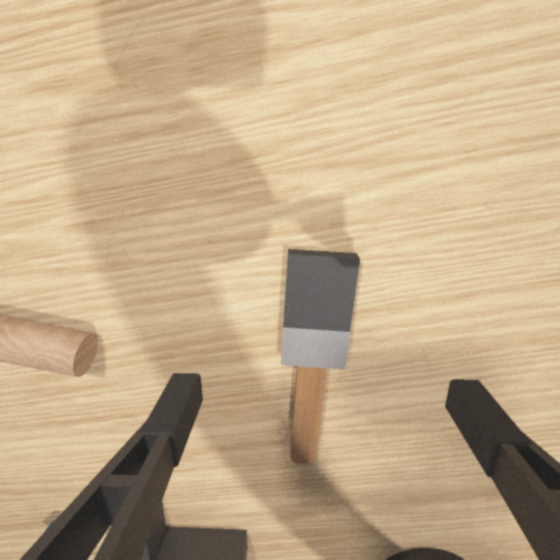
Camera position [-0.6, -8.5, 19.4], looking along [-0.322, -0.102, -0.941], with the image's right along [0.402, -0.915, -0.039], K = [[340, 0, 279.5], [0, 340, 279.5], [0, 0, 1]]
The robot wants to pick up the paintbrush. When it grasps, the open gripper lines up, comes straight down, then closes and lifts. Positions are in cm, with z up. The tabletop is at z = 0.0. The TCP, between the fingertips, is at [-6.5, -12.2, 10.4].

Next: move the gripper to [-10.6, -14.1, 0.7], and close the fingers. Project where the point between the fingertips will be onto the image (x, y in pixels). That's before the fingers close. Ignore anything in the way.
[309, 350]

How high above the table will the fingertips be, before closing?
0.7 cm

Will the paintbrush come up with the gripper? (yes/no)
yes

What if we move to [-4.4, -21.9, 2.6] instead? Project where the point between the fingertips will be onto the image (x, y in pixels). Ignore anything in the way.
[490, 333]
